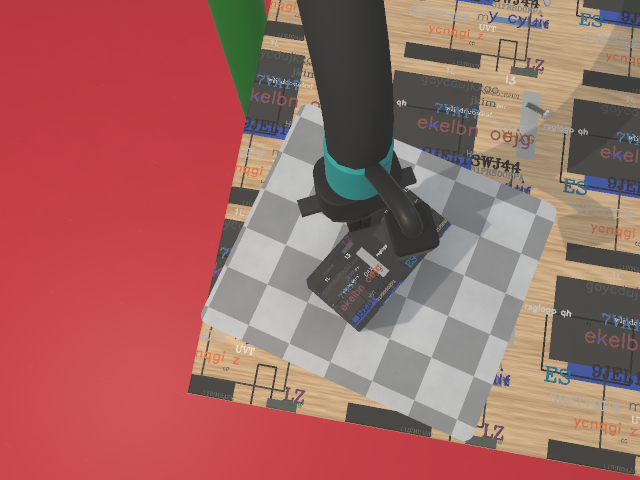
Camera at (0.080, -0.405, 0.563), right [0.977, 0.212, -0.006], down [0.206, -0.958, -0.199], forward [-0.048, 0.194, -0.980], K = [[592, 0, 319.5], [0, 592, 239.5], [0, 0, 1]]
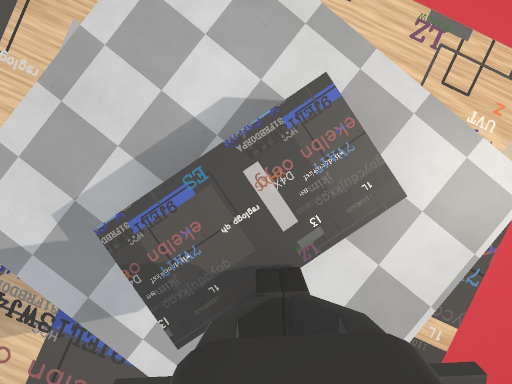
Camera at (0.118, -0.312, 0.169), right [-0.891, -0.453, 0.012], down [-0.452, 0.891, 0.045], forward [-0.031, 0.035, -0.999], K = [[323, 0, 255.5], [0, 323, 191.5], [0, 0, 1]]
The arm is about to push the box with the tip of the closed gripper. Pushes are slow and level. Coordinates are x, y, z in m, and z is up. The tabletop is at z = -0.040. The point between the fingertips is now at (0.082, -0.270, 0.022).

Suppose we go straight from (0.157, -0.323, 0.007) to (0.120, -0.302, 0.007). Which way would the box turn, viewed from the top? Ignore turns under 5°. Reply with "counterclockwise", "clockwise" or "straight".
straight
